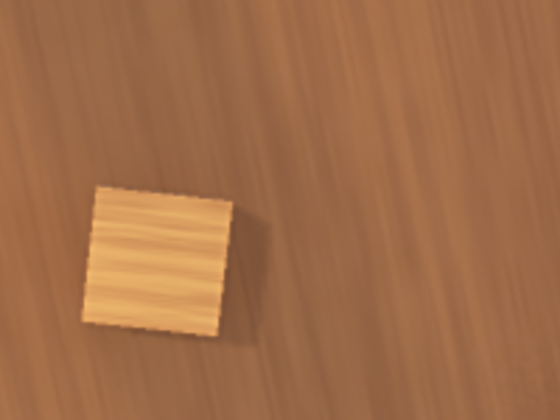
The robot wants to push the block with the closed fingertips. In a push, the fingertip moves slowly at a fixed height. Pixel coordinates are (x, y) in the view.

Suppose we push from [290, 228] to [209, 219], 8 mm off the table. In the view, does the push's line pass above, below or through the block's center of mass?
Above it

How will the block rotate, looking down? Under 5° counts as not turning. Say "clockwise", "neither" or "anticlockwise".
anticlockwise
